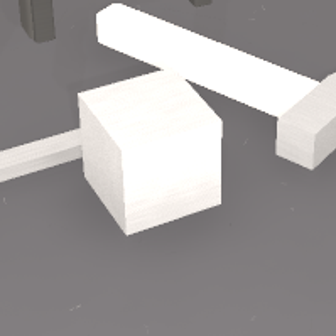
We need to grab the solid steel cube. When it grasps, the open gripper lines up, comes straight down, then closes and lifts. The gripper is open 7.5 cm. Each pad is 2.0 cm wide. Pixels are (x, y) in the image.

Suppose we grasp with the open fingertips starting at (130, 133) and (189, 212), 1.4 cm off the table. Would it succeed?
Yes.
